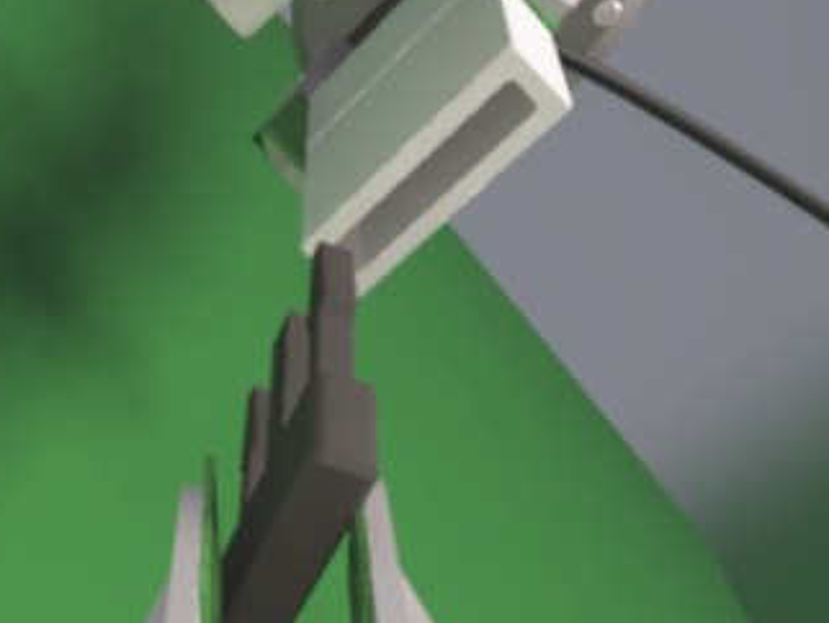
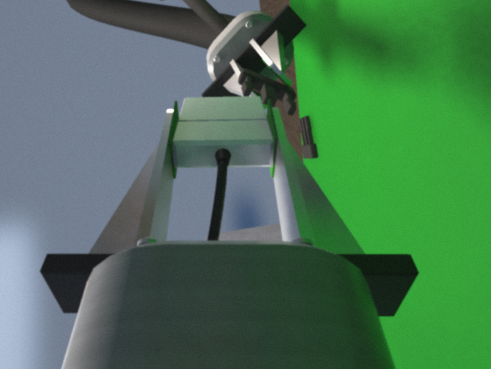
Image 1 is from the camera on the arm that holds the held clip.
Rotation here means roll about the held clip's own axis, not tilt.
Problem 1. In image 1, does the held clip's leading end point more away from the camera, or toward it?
away
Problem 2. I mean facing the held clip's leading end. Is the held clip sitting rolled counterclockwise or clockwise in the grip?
counterclockwise
